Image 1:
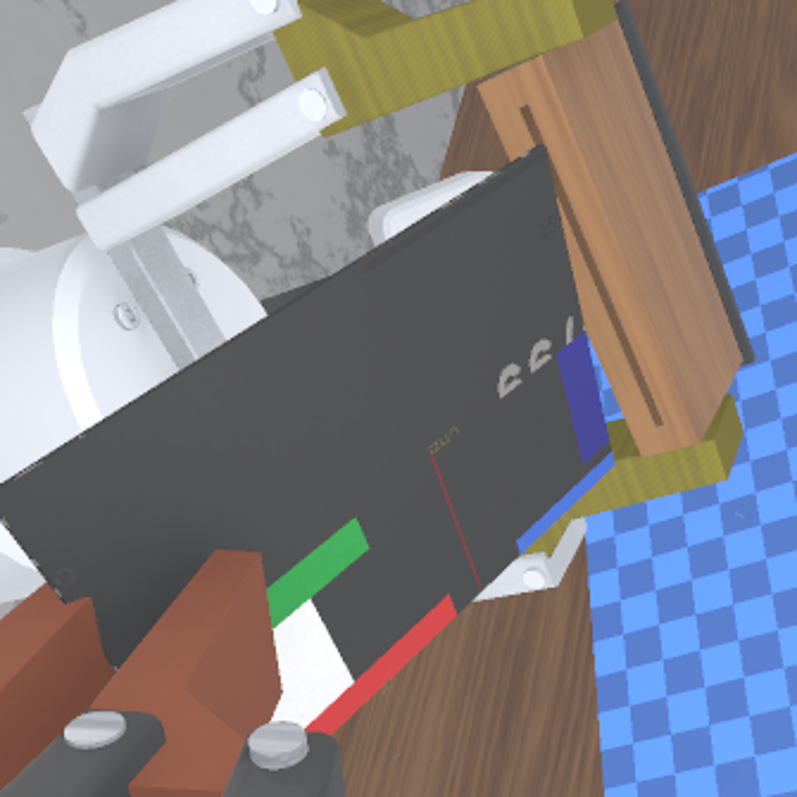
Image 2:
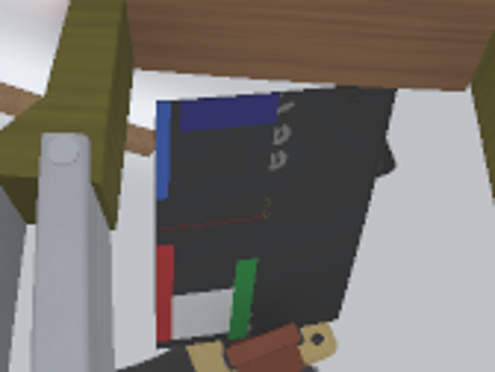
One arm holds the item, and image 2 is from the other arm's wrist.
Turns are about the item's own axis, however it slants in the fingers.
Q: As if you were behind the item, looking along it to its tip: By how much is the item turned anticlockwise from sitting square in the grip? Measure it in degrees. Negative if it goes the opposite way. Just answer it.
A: +14

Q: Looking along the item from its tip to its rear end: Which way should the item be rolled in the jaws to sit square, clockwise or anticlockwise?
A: Anticlockwise
